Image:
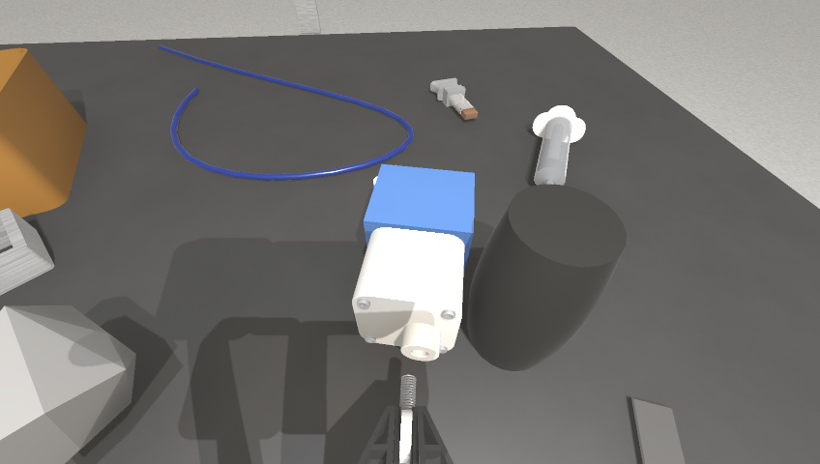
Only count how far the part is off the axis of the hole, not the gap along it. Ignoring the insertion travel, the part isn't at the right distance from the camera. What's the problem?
It's too close to the camera.
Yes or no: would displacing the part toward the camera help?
No
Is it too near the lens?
Yes
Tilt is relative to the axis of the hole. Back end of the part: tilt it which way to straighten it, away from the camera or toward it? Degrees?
Away from the camera, 9°
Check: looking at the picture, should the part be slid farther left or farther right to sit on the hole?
Farther right
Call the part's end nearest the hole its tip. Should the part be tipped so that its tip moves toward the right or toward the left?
Its tip should move toward the right.
